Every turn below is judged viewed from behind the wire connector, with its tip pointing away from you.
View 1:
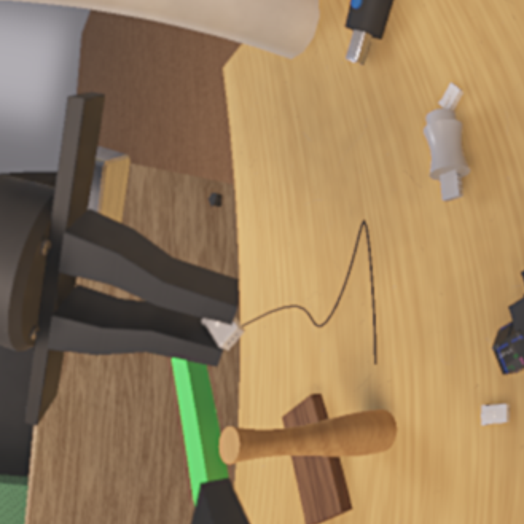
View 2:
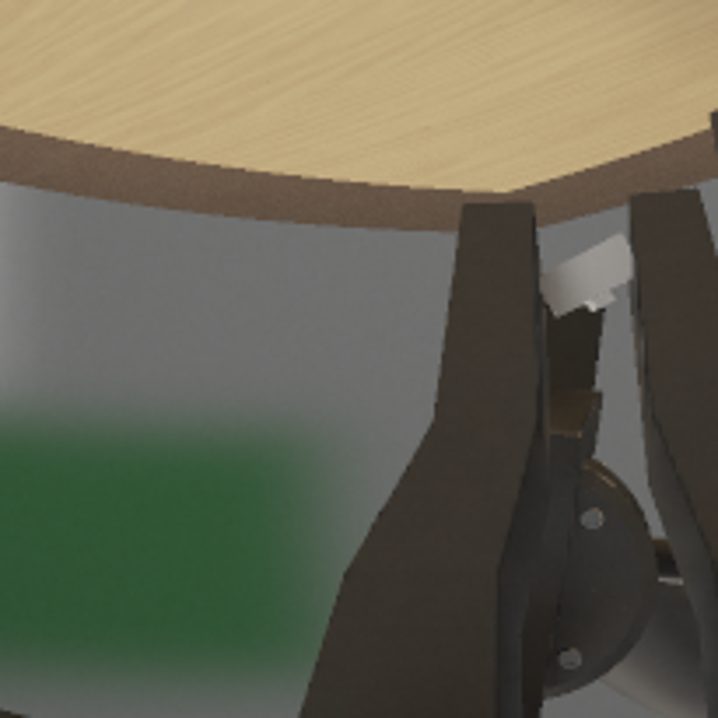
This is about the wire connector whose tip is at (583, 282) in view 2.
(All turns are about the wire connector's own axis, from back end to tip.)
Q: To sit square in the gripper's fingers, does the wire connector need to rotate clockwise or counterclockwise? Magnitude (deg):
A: 26 deg clockwise
